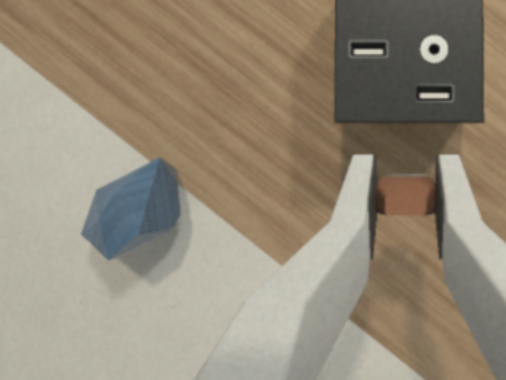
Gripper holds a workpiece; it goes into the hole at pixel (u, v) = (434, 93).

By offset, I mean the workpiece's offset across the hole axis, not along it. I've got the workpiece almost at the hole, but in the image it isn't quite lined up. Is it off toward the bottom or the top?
bottom

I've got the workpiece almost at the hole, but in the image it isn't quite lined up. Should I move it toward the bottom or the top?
top

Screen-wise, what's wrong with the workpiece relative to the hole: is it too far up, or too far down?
It's too far down on the screen.

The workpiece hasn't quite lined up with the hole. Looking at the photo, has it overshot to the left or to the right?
It has overshot to the left.

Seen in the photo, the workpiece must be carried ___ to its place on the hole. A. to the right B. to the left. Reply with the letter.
A

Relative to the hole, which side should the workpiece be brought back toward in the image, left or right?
Right
